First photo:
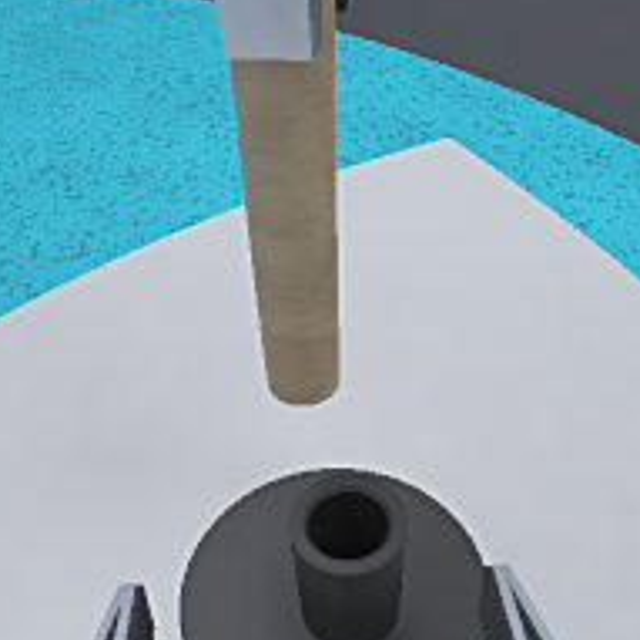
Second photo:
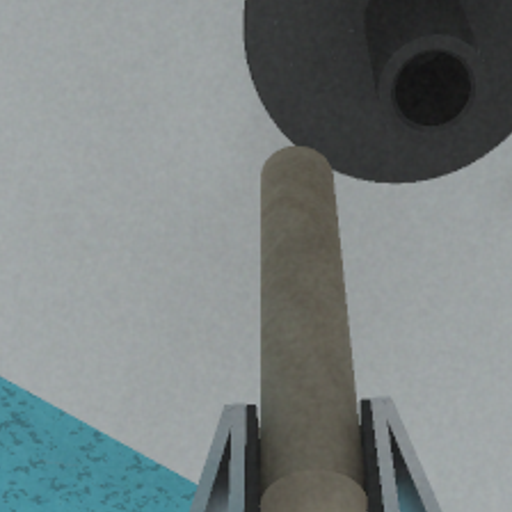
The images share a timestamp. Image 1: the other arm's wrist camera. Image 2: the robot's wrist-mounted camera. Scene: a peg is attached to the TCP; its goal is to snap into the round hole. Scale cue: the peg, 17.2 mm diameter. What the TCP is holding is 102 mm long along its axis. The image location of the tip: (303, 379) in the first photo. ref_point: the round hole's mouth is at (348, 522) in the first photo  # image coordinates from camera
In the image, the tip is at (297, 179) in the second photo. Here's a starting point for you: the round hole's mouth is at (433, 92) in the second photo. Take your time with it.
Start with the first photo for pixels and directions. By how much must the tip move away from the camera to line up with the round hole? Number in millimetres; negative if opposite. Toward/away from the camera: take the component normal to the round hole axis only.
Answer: -35.6

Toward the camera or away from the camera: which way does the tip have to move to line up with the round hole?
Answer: toward

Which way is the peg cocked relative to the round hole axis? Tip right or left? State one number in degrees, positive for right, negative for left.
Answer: 0
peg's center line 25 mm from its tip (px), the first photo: (297, 299)
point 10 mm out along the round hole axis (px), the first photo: (347, 496)
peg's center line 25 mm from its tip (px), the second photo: (300, 238)
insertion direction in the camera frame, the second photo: [-0.10, -0.72, 0.69]
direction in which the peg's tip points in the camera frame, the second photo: [-0.10, -0.72, 0.69]
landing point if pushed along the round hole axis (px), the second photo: (296, 163)
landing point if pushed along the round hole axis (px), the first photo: (305, 400)

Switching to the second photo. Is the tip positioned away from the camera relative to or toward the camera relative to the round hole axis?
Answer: away

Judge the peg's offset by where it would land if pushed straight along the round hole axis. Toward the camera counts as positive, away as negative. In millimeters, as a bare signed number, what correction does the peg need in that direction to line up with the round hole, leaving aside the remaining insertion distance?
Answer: 11.8
